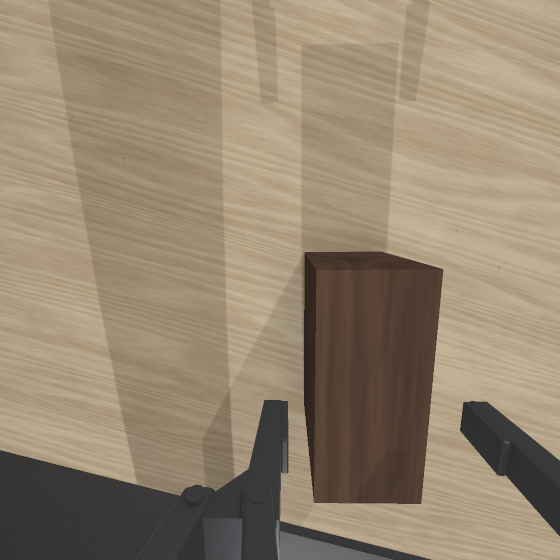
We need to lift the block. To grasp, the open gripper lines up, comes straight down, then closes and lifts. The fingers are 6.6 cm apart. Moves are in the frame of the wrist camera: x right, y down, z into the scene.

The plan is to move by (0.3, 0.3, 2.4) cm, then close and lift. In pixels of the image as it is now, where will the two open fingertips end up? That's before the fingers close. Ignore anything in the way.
(294, 396) and (435, 397)

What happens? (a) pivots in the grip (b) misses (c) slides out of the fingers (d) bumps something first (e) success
e
